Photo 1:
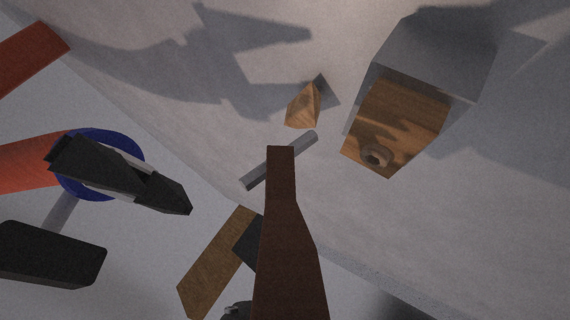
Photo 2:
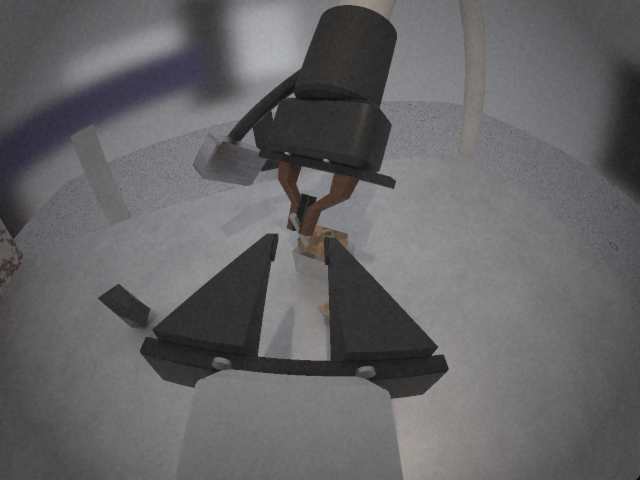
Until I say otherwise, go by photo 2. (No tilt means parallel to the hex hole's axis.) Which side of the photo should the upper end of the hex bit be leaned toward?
The right.
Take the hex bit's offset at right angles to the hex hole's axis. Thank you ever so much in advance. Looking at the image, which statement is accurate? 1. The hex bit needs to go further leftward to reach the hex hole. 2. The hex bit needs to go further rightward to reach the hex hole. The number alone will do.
2
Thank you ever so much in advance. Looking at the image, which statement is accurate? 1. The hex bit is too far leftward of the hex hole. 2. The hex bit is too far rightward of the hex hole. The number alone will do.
1
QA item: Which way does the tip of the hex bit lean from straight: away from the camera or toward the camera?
The tip leans 12° away from the camera.
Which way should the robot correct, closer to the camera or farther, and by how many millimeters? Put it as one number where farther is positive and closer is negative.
+18 mm
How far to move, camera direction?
18 mm away from the camera.
